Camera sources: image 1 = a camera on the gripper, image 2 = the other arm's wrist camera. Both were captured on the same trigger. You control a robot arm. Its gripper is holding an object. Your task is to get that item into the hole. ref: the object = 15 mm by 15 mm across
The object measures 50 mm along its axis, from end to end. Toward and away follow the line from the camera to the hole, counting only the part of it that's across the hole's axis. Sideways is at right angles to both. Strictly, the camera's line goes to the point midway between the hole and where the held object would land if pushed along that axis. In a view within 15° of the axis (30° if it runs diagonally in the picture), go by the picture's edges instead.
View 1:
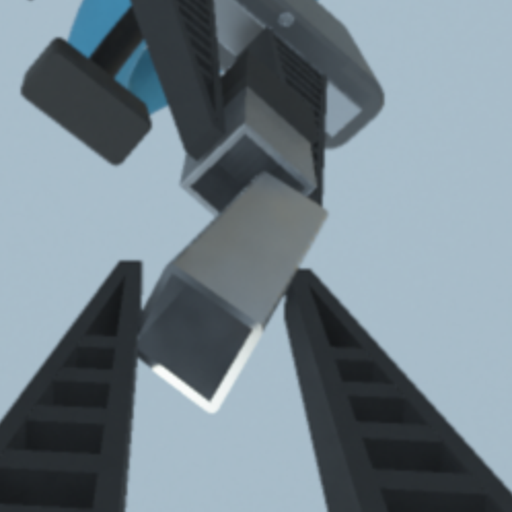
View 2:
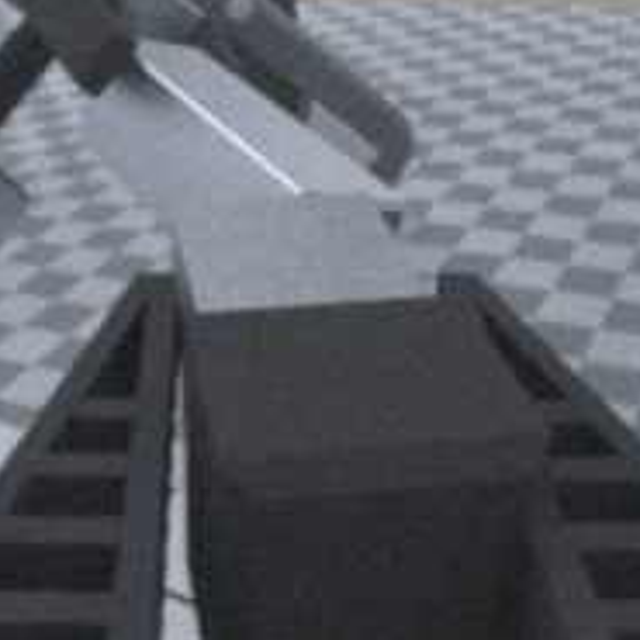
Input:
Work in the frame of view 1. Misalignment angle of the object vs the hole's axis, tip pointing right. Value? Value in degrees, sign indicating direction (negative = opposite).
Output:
15
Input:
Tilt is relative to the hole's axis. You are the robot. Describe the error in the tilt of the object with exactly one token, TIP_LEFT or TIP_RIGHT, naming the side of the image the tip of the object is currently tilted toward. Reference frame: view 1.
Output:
TIP_RIGHT
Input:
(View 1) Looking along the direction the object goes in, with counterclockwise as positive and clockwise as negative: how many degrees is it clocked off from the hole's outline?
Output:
17°
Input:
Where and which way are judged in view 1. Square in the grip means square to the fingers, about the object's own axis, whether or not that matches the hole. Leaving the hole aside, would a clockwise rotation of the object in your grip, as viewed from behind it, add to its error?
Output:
Yes
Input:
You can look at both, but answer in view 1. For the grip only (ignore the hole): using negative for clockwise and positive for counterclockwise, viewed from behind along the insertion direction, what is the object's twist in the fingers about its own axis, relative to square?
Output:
-25°
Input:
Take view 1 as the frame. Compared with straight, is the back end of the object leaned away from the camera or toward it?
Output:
Toward the camera
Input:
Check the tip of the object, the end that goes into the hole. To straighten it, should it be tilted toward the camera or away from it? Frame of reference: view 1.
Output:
Toward the camera
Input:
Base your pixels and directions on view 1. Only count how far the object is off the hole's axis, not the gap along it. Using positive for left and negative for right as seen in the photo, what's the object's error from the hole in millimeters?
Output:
-6 mm
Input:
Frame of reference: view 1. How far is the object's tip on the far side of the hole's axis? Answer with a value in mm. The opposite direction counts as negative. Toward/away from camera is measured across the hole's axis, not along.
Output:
5
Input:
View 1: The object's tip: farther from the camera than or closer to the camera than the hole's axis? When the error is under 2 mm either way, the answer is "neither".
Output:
Farther
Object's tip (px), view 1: (277, 222)
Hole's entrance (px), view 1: (246, 187)
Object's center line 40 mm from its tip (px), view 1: (213, 307)
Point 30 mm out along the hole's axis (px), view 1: (244, 275)
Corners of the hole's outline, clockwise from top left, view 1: (189, 186), (245, 133), (306, 187), (248, 238)
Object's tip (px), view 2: (337, 265)
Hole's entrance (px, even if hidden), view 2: (268, 287)
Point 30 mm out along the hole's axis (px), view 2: (222, 163)
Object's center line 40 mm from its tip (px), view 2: (171, 120)
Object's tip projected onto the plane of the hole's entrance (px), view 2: (347, 286)
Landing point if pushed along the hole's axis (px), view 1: (277, 211)
